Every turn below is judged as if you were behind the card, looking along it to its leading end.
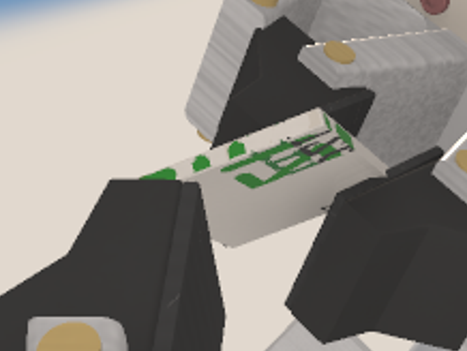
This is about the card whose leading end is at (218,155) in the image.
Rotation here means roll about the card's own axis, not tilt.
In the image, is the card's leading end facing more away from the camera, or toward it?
toward

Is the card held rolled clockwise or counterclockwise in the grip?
counterclockwise
